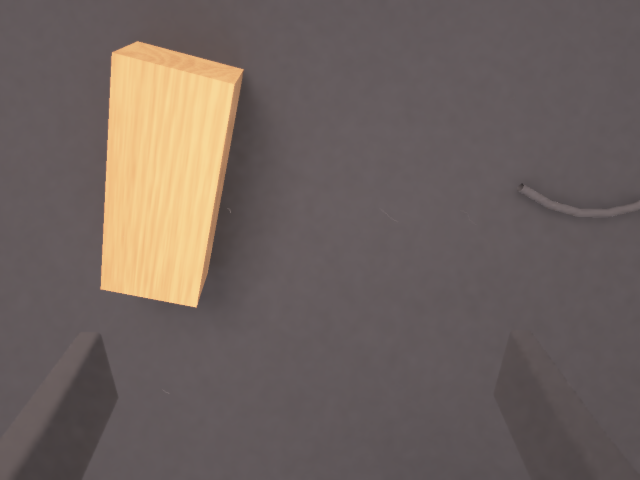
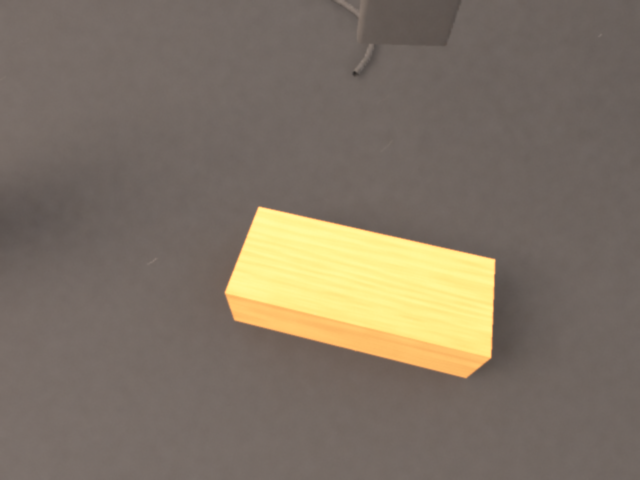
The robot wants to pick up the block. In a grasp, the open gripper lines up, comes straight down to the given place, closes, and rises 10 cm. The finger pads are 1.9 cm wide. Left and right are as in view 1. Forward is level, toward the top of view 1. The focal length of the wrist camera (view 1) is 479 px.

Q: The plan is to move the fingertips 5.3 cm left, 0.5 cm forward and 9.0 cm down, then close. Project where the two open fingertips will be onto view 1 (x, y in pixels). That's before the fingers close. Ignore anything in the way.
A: [48, 179] and [274, 180]

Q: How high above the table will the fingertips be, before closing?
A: 2.5 cm

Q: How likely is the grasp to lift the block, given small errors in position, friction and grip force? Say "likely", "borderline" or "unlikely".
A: borderline
